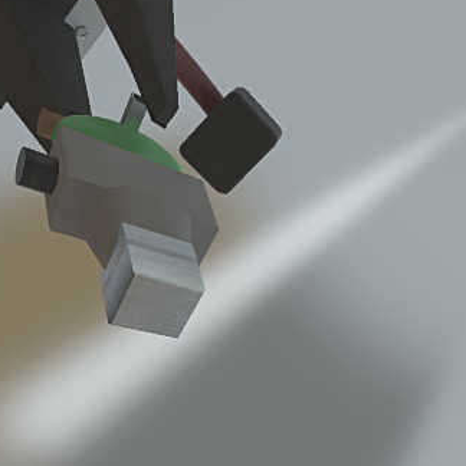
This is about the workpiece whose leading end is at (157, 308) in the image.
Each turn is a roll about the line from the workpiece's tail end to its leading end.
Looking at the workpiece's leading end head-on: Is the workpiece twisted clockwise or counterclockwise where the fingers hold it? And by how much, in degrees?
14° counterclockwise
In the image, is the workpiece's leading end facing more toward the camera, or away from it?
toward
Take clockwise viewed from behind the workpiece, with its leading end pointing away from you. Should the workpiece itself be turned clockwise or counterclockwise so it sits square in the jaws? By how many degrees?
14° counterclockwise
